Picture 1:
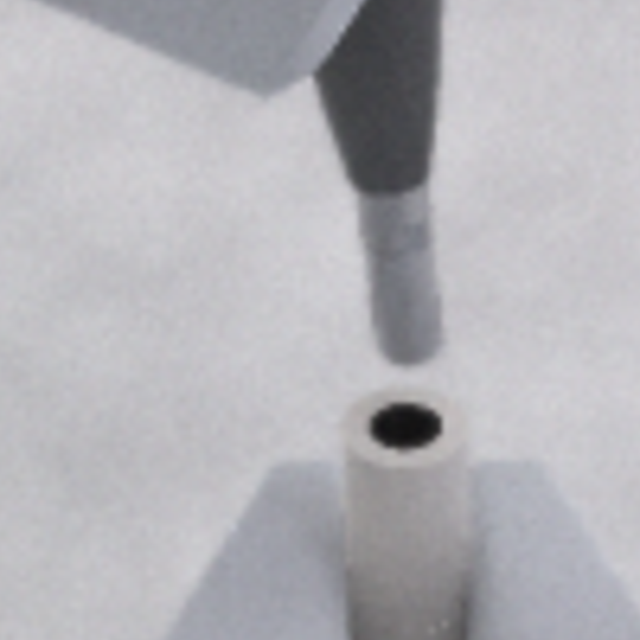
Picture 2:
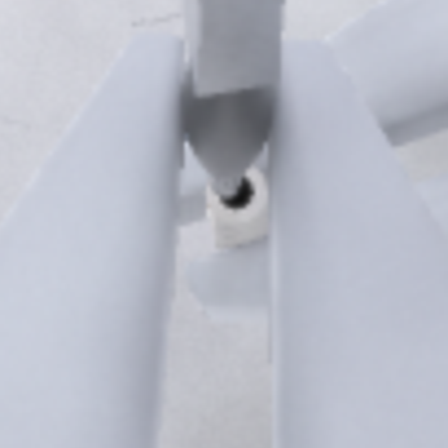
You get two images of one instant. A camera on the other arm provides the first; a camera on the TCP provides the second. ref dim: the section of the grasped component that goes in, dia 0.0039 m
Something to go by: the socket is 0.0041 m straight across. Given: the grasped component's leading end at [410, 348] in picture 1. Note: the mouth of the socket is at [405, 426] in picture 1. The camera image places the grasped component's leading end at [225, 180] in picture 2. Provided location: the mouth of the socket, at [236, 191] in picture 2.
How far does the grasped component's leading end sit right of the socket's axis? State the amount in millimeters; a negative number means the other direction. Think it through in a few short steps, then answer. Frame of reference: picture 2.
Leading end at [225, 180], socket at [236, 191]
Gap along the axis ≈ 4.7 mm
Pushed straight in, it lands at [226, 191]
Its miss has a component of 9.2 px left
Scale that way ≈ 8.4 px/mm
Offset = 9.2 / 8.4 = 1.1 mm
Answer: -1.1

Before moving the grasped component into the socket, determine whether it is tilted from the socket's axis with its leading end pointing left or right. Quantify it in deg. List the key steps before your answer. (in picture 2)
Leading end at [225, 180]
50 mm back along its center line: [229, 49]
If it were straight, that would be at [199, 6]
The difference has a component of 30.2 px right
At about 12.95 px/mm, that's 30.2 / 12.95 = 2.3 mm
Its rear end leans asin(2.3 / 50) = 3° that way, so its leading end points left
Answer: Left, 3 deg

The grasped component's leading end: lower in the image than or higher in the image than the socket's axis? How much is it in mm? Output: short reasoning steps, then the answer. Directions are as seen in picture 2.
Leading end at [225, 180], socket at [236, 191]
Gap along the axis ≈ 4.7 mm
Pushed straight in, it lands at [226, 191]
Its miss has a component of 0.5 px up in the image
Scale that way ≈ 8.46 px/mm
Offset = 0.5 / 8.46 = 0.1 mm
Answer: Higher, 0.1 mm

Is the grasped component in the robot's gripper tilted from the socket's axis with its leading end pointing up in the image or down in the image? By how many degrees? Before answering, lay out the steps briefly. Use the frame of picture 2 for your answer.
Leading end at [225, 180]
50 mm back along its center line: [229, 49]
If it were straight, that would be at [199, 6]
The difference has a component of 42.8 px down in the image
At about 12.18 px/mm, that's 42.8 / 12.18 = 3.5 mm
Its rear end leans asin(3.5 / 50) = 4° that way, so its leading end points up in the image
Answer: Up, 4 deg
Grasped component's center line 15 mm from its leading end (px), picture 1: [382, 114]
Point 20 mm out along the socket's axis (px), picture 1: [398, 113]
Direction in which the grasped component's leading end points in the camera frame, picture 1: [0.10, 0.82, 0.56]
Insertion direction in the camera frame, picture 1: [0.02, 0.84, 0.54]
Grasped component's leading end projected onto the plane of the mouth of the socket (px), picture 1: [411, 414]

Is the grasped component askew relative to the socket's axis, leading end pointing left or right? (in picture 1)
Right

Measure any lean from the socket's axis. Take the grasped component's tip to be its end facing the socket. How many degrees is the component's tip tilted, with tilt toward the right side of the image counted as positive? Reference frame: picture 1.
5°
